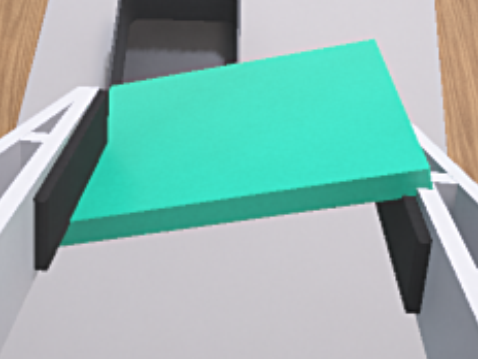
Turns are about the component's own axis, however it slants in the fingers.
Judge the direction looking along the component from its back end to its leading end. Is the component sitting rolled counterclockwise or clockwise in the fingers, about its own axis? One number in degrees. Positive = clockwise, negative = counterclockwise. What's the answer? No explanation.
-17

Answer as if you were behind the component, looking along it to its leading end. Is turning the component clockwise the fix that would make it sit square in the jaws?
yes

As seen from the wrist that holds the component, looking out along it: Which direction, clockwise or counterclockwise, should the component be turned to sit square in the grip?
clockwise
